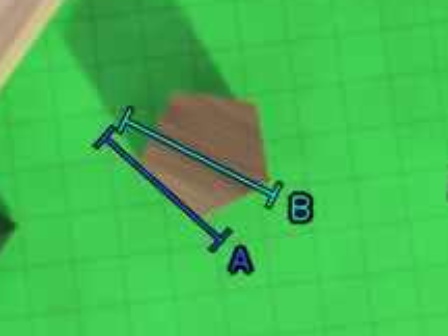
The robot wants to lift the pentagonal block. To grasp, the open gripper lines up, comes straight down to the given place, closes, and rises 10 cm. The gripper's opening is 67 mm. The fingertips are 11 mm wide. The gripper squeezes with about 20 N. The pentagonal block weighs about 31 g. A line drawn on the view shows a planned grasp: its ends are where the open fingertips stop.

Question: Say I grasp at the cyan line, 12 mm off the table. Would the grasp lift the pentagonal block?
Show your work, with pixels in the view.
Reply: Open fingertips: (125, 120) and (273, 195)
Way in: clear.
The fingers overlap it by 21 mm from their tips.
Width at the pads: 45 mm
Once gripped, the pads press on it head-on.
Weight: about 31 g
Center of mass: (203, 151), 4 mm horizontally from the middle of where it's gripped
The pads can hold that.
Answer: Yes.
